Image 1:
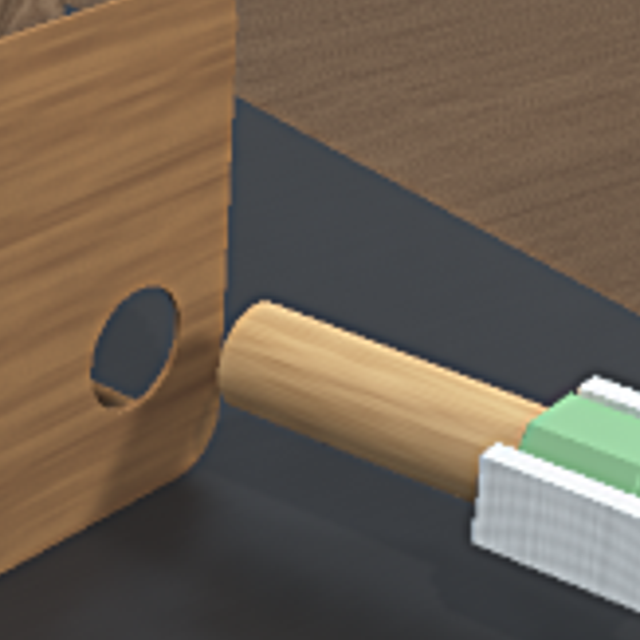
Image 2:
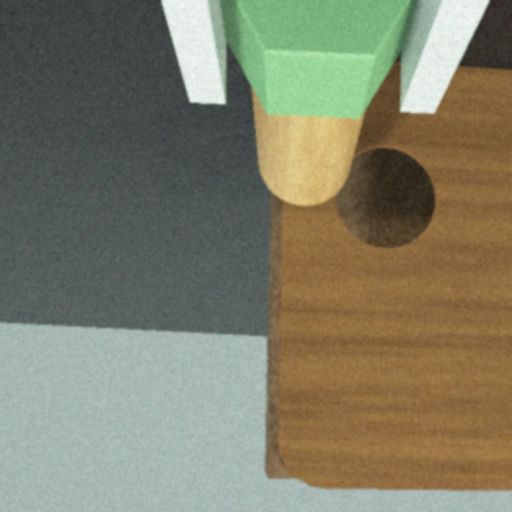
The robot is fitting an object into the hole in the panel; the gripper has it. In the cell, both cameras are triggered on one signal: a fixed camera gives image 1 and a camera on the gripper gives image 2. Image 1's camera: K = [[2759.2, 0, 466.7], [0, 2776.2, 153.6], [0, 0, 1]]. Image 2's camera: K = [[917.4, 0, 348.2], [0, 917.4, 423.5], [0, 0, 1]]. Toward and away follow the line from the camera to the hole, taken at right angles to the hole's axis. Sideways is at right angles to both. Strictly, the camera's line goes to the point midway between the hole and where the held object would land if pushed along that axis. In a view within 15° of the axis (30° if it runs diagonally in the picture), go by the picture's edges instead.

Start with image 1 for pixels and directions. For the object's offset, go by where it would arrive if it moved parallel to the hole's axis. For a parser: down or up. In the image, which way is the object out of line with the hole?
up
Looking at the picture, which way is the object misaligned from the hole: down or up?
Up
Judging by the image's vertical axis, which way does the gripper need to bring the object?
Down
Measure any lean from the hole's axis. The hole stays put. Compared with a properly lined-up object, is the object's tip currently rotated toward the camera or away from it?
The tip is rotated 2° toward the camera.
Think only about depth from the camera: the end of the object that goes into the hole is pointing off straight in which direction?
Toward the camera
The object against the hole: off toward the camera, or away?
away
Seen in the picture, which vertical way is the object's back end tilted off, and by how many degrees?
Up, 2°
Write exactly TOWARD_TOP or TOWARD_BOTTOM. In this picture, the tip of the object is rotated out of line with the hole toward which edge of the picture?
TOWARD_BOTTOM
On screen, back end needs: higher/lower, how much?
Lower, 2°
